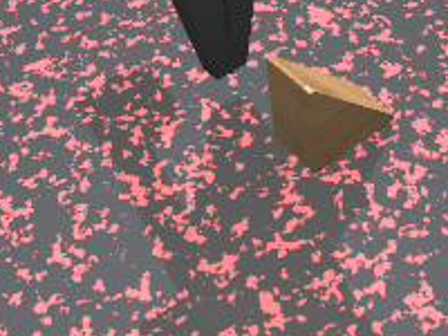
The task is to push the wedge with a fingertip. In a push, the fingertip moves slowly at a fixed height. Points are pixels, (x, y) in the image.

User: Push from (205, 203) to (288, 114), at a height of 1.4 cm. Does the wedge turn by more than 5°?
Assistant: Yes.
